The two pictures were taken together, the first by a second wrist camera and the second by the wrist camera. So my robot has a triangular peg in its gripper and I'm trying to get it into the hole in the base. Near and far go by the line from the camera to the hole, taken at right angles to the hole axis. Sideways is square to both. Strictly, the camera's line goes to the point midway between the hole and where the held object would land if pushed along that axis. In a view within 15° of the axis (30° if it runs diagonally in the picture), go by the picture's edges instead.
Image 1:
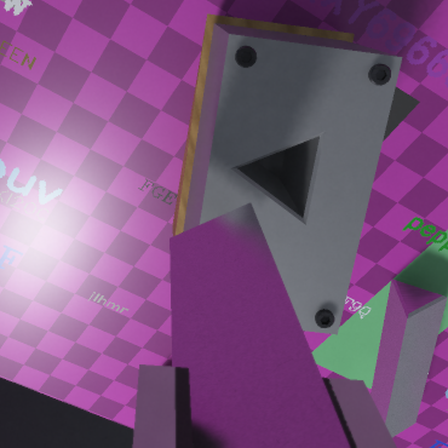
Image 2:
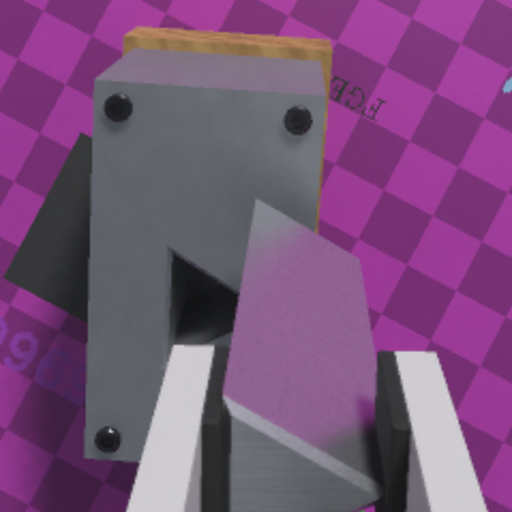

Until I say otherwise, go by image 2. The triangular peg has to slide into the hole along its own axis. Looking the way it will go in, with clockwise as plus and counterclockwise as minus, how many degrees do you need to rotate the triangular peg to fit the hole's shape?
+3°

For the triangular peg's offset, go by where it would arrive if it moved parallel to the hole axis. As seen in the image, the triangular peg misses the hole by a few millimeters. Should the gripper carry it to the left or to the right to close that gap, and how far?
To the left, 16.8 mm

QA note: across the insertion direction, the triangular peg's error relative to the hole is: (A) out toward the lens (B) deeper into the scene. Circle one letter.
A

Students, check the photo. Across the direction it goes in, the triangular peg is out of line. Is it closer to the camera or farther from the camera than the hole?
Closer

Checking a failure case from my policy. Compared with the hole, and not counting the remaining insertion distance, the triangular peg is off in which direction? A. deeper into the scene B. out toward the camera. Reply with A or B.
B
